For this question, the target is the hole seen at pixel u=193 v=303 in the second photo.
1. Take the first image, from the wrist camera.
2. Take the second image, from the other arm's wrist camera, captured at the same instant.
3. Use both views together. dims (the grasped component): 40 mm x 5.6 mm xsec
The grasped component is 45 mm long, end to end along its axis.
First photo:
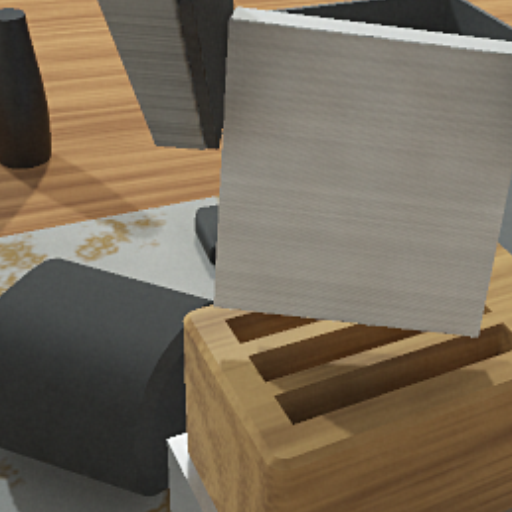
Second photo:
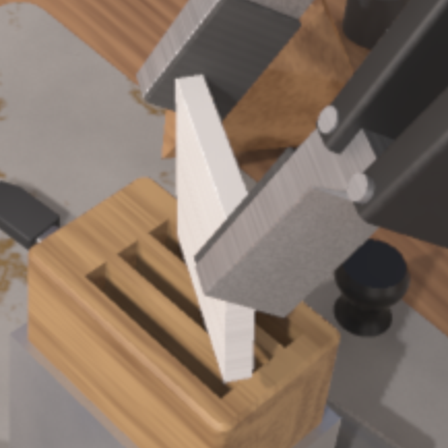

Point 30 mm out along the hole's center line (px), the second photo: (204, 206)
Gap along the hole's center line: 6 mm
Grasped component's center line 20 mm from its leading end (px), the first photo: (362, 197)
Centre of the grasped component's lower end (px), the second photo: (212, 302)
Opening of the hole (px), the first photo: (376, 332)
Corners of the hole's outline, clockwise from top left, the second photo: (116, 254), (137, 239), (274, 356), (253, 373)
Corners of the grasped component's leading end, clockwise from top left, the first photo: (220, 287), (475, 317), (478, 338), (213, 307)
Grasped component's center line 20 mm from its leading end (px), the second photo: (213, 235)
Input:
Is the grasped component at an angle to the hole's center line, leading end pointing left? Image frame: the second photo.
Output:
No
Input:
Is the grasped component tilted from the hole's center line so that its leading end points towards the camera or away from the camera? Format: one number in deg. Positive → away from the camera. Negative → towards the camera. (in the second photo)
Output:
-1
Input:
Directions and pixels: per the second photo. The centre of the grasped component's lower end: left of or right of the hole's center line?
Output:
Right
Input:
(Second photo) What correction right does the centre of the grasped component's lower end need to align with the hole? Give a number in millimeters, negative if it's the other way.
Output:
-4
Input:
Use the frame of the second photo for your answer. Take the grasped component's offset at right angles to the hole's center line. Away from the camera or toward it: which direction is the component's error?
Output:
Toward the camera.
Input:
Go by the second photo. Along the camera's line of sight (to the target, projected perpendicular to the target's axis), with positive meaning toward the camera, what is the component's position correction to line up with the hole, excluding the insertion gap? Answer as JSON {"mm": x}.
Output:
{"mm": -4}
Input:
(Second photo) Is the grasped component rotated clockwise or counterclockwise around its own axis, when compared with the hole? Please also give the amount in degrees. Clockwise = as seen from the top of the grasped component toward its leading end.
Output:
31° clockwise
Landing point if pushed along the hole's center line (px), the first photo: (345, 341)
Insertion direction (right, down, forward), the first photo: [-0.08, 0.86, 0.50]
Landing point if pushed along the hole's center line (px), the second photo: (210, 319)
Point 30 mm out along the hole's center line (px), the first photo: (392, 168)
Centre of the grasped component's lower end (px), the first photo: (347, 312)
